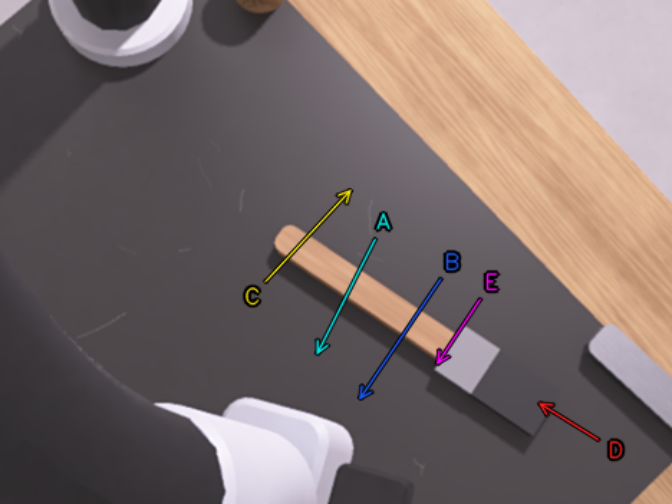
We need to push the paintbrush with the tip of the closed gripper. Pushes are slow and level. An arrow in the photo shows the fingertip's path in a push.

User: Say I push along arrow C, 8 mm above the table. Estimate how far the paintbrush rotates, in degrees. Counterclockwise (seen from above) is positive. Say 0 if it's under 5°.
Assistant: -27
